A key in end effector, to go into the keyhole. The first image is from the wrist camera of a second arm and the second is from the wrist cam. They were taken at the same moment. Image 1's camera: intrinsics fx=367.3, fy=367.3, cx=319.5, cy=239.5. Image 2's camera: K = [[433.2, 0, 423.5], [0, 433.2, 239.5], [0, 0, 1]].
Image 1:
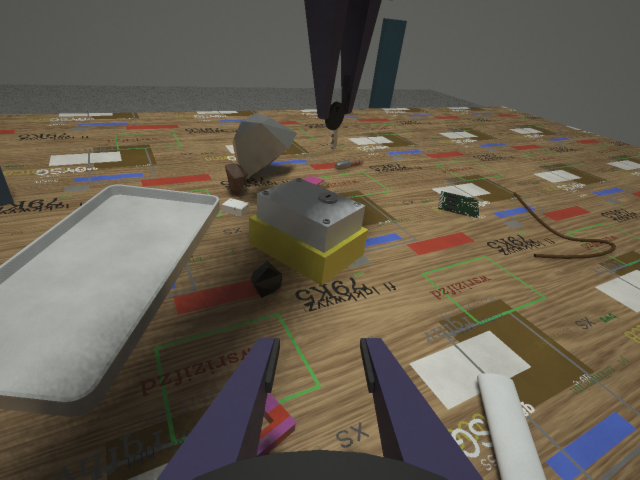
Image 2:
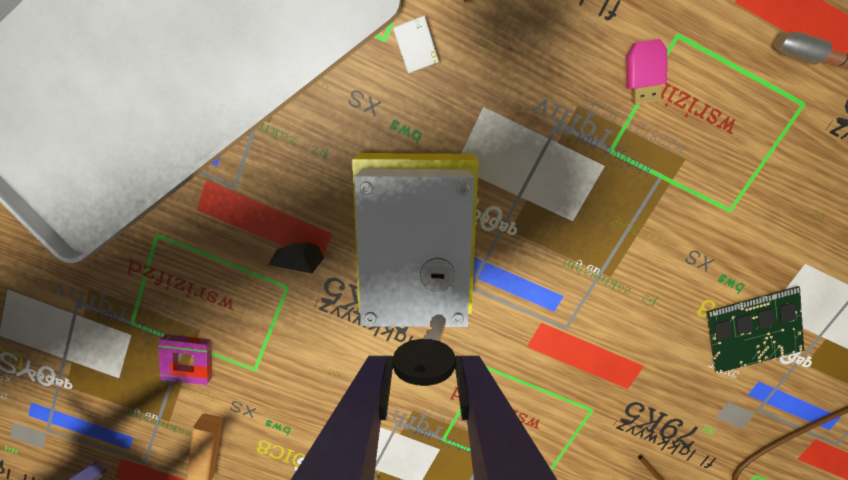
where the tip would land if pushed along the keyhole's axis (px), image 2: [436, 275]
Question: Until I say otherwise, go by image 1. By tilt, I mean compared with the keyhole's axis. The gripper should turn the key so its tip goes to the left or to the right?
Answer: So the tip goes to the left.
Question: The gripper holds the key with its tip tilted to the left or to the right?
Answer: The tip is tilted to the right.
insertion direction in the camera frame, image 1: [-0.10, 0.84, 0.53]
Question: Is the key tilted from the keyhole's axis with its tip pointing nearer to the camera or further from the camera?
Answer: further
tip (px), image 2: [439, 316]
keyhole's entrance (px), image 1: [328, 196]
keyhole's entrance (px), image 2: [437, 276]
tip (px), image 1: [333, 148]
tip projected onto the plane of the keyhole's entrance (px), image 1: [327, 196]
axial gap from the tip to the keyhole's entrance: 44.3 mm
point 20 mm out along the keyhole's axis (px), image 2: [438, 292]
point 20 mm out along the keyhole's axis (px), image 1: [330, 175]
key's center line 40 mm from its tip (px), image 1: [335, 102]
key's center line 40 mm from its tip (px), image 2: [416, 381]
